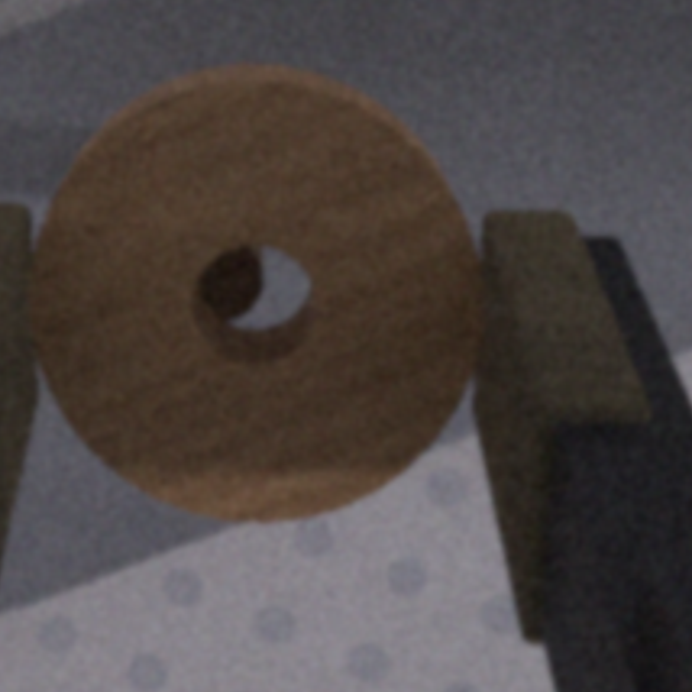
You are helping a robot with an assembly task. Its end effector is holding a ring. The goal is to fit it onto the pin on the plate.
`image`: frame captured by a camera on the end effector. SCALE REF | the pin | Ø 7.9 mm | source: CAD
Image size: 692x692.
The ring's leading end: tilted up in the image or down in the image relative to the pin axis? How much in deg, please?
0 degrees
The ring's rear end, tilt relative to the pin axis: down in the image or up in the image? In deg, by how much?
0 degrees
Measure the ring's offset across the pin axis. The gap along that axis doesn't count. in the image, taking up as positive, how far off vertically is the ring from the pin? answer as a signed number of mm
+1.0 mm
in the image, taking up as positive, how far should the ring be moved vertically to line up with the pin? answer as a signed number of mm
-1.0 mm
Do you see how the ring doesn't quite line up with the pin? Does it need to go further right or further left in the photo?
It needs to go further left.
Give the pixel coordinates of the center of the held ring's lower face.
[254, 273]
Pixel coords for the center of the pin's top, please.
[217, 278]
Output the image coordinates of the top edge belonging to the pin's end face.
[218, 233]
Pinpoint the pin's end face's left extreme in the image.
[171, 277]
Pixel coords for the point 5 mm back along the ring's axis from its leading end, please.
[253, 288]
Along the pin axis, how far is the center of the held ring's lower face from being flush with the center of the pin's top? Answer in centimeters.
0.16 cm
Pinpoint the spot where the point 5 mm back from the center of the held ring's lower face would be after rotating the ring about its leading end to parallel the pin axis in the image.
[253, 288]
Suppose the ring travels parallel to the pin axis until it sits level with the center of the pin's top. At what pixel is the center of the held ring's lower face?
[254, 268]
